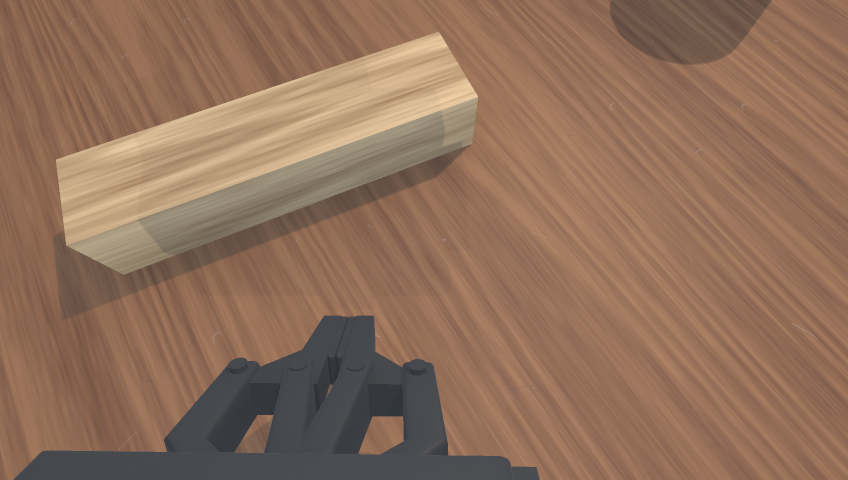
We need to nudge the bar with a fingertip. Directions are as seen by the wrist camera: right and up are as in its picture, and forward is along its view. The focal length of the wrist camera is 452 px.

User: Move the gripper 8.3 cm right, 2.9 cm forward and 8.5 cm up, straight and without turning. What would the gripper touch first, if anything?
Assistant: Nothing
